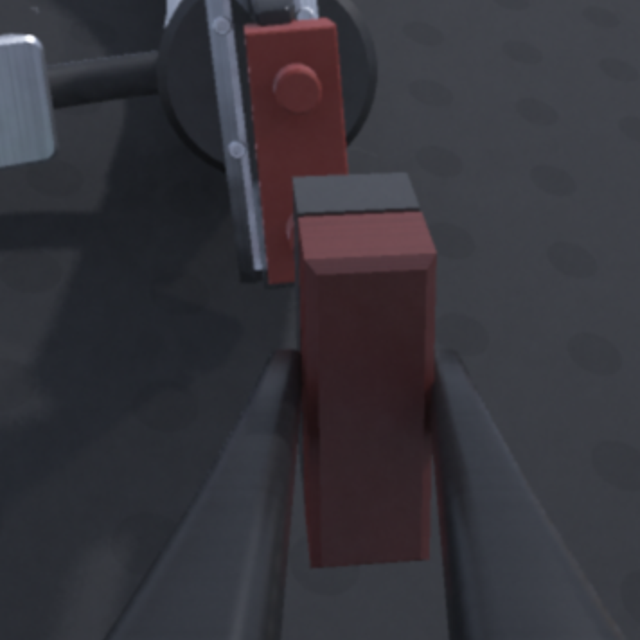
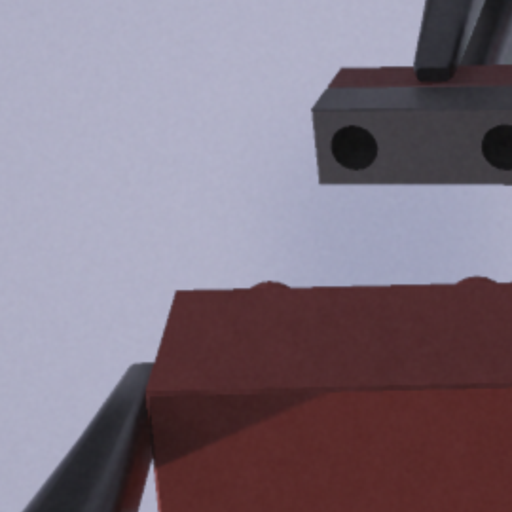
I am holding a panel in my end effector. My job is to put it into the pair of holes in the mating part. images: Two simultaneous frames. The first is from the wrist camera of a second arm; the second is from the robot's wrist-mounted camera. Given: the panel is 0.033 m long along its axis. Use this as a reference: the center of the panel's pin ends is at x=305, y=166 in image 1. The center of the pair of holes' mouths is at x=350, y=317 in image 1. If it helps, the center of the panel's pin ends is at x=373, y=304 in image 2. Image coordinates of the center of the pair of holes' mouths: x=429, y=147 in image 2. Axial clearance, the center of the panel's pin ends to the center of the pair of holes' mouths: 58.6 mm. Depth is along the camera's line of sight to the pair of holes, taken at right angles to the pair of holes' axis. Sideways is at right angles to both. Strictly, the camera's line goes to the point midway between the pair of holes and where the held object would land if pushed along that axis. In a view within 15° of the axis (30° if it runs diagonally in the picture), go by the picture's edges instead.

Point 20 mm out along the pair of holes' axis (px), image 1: x=336, y=249
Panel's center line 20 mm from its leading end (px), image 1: x=299, y=148
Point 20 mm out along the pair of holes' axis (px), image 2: x=407, y=195
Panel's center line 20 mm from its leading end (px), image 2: x=374, y=389
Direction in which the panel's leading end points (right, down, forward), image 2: [0.00, -0.36, 0.93]
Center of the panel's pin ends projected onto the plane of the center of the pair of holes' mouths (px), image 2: x=445, y=136
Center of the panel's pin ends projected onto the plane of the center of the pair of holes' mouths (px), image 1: x=335, y=338

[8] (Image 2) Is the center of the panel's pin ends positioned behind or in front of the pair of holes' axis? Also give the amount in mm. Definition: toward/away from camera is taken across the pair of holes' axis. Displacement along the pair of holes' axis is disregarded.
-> 3.0 mm in front

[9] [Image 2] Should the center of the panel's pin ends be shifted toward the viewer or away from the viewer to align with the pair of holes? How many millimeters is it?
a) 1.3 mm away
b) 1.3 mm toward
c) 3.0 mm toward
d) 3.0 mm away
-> d

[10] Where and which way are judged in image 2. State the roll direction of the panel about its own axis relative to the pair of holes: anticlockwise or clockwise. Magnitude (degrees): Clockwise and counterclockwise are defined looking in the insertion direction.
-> 3° clockwise

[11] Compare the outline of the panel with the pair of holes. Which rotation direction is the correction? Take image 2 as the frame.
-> Counterclockwise

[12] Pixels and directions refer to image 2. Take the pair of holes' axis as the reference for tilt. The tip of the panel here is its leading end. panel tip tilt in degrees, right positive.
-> -11

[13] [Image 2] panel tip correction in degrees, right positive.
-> 11

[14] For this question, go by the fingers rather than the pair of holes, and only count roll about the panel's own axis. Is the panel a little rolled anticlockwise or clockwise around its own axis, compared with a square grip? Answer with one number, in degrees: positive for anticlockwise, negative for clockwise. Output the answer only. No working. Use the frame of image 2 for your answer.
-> 1

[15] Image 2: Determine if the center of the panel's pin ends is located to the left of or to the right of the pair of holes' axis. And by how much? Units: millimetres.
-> 1.7 mm right

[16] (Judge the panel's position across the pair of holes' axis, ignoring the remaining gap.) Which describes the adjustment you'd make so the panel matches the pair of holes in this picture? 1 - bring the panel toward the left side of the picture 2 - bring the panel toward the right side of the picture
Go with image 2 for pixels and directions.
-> 1

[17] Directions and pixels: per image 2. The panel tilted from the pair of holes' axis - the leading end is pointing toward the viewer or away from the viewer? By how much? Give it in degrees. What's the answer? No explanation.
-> 5° away

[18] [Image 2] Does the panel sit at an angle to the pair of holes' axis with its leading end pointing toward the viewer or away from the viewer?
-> Away

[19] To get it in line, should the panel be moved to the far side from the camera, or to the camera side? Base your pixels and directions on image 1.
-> To the camera side, 2.5 mm.

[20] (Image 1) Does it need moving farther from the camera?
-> No.
